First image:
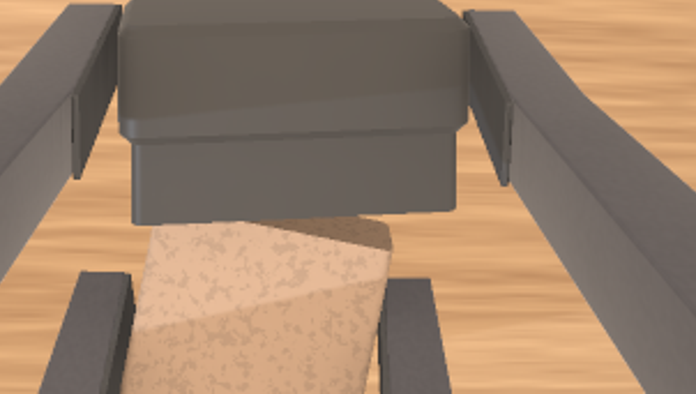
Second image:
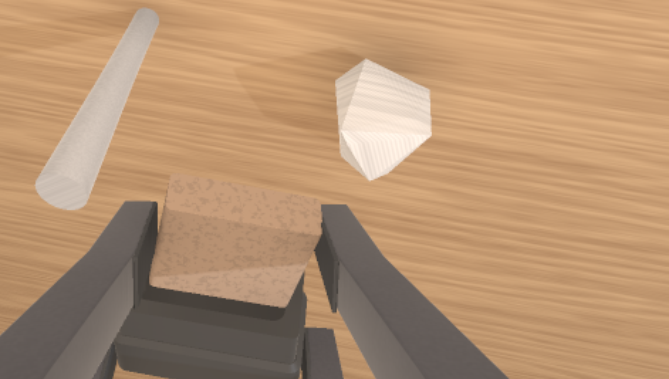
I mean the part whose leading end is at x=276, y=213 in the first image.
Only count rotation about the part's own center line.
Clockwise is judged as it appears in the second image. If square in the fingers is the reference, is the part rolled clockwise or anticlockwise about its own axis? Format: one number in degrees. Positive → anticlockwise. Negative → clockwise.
-2

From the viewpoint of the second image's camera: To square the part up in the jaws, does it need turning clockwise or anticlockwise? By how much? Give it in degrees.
anticlockwise, 2 deg
